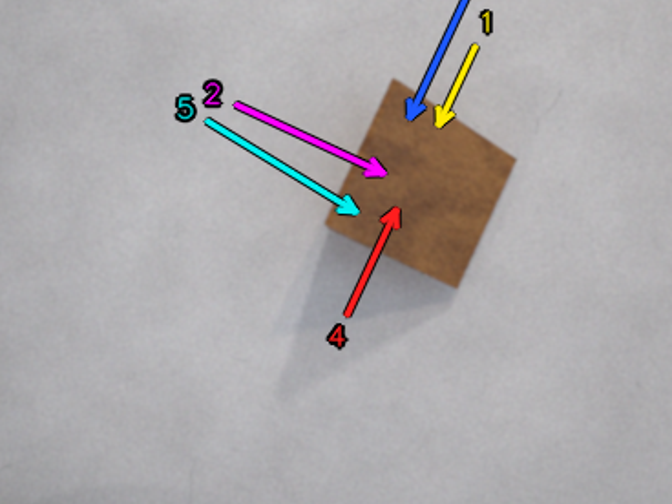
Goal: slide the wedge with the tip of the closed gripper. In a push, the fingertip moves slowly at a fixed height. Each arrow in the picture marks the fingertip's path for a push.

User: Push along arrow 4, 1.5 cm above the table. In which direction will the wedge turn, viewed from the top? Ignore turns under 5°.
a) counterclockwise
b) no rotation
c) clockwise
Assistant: b
